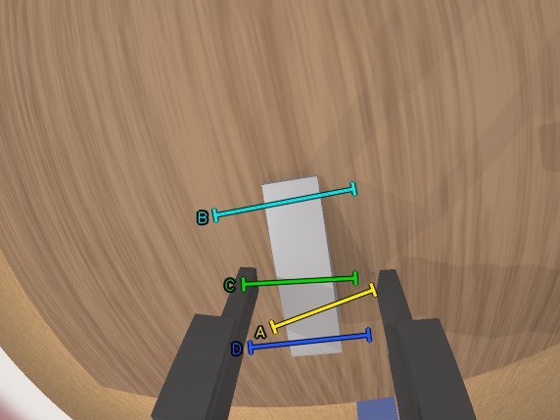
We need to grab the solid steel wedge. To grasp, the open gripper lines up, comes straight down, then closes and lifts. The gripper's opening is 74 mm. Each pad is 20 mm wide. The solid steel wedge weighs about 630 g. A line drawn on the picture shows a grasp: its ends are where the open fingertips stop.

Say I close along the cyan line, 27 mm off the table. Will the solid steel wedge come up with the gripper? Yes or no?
No
